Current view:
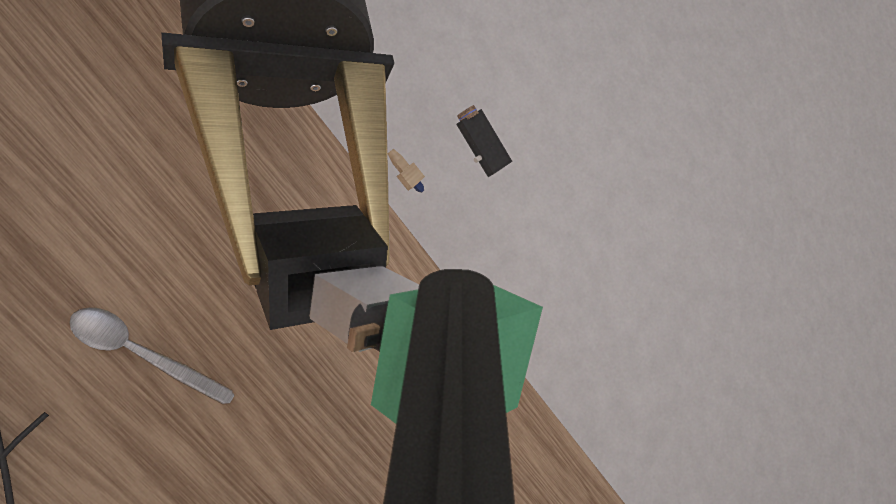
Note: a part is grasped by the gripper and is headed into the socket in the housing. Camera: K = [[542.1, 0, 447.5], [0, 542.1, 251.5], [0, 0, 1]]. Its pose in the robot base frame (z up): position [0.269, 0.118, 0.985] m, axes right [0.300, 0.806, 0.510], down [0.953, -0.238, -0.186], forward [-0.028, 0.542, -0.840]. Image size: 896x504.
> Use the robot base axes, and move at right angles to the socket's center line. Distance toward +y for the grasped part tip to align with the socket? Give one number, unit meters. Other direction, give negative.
-0.0039
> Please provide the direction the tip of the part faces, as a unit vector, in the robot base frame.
[-0.53, -0.18, -0.83]
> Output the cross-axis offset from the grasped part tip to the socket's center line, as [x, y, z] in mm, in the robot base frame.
[1.5, -3.9, -2.0]
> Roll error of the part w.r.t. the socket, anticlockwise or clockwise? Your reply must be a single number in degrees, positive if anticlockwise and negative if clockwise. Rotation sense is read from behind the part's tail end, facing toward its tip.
-11
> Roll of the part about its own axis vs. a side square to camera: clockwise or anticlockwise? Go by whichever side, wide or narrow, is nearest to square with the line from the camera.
Anticlockwise
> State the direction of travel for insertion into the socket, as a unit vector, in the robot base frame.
[-0.63, 0.16, -0.76]
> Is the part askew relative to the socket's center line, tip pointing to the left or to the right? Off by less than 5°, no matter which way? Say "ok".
Left
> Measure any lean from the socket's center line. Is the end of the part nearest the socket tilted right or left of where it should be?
left
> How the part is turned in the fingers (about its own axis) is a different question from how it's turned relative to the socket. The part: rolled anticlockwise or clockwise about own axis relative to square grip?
Clockwise
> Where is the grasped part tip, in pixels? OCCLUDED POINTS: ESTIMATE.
[345, 289]
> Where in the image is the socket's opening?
[329, 287]
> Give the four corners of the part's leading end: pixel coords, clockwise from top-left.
[315, 274], [378, 266], [372, 303], [309, 315]
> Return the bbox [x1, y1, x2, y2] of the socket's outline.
[287, 263, 370, 312]
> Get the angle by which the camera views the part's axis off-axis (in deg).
45°
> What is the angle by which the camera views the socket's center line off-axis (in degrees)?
38°
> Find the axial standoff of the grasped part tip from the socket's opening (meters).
0.0066 m
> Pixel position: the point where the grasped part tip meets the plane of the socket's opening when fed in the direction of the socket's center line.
[340, 280]
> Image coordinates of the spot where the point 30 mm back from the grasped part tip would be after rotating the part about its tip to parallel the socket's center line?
[374, 340]
